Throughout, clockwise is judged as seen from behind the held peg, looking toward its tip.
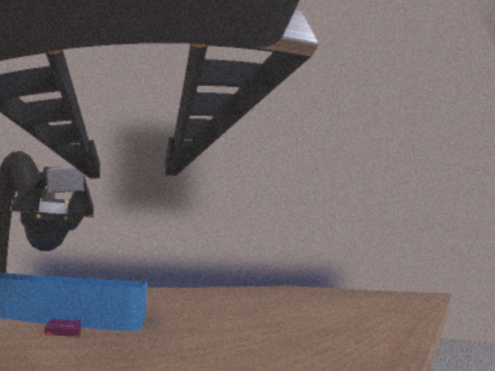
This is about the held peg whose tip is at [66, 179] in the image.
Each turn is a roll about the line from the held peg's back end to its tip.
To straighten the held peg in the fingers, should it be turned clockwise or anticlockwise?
Anticlockwise
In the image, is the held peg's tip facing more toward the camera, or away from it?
Toward
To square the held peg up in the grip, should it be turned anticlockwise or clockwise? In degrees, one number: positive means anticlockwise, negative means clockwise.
8
